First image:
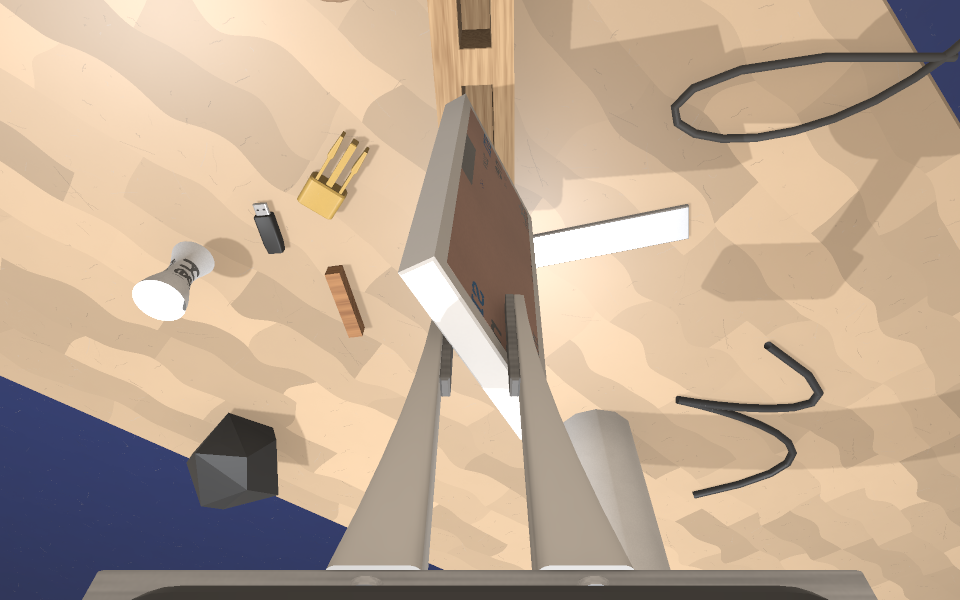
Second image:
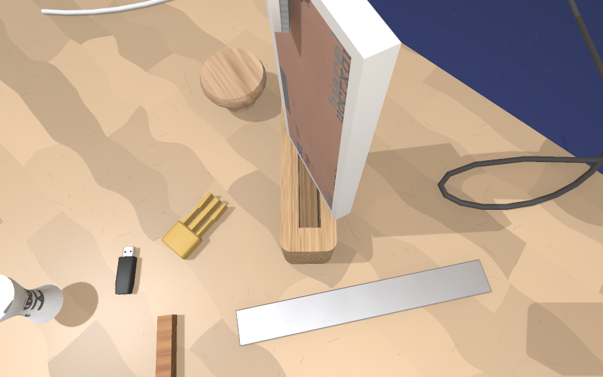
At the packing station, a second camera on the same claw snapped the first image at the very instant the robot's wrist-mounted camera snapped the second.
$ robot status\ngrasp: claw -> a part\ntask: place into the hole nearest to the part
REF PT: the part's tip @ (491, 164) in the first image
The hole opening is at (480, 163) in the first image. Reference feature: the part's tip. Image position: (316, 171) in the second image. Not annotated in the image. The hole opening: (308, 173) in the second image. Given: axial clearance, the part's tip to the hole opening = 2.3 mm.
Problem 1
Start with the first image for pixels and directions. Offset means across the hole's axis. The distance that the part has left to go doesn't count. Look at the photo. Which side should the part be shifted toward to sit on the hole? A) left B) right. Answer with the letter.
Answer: A
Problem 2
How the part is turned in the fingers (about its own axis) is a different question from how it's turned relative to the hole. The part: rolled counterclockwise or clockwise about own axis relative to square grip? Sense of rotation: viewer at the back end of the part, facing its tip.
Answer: counterclockwise
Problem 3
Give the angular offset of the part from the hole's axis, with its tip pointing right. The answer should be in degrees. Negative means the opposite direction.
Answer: 2
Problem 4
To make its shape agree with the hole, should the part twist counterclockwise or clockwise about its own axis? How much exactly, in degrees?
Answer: 26 degrees clockwise
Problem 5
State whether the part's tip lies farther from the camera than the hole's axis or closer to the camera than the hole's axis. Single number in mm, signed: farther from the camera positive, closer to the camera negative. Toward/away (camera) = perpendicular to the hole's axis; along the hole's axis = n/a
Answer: 0
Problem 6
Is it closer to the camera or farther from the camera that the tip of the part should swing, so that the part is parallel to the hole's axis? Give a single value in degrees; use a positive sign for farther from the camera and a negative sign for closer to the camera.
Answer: 0
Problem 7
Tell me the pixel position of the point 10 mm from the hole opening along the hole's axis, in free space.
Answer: (480, 172)
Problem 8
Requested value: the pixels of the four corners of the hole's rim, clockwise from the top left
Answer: (461, 86), (492, 84), (496, 229), (470, 230)
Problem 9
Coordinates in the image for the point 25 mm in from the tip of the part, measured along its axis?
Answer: (490, 187)
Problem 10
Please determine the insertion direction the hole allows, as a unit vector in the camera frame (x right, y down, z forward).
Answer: [0.00, -0.59, 0.80]
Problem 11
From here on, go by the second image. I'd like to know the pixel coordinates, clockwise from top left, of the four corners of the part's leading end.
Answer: (288, 134), (300, 129), (348, 212), (335, 219)
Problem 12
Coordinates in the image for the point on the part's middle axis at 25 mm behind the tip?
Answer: (316, 152)
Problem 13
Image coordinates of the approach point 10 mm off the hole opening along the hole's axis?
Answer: (309, 167)
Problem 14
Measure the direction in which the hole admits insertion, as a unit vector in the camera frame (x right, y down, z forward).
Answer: [0.01, 0.36, 0.93]
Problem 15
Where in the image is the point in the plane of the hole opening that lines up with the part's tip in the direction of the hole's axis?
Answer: (316, 173)
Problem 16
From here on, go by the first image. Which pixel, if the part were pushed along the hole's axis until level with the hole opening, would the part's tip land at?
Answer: (491, 162)
